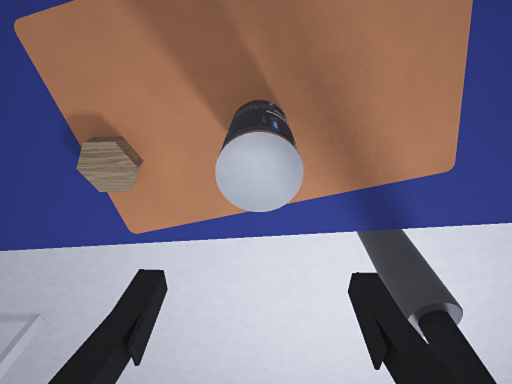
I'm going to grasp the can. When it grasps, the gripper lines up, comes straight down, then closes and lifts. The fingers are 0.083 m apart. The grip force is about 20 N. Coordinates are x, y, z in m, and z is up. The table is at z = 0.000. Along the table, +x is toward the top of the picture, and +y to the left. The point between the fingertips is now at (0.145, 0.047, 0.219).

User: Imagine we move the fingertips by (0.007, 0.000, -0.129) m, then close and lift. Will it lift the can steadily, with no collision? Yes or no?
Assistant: Yes

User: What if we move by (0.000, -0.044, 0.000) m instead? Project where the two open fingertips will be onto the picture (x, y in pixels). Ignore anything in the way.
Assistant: (263, 280) and (447, 283)

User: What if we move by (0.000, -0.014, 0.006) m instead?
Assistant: (193, 291) and (385, 293)

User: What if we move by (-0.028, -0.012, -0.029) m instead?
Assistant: (208, 276) and (347, 278)

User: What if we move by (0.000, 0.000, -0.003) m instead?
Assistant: (167, 275) and (347, 277)
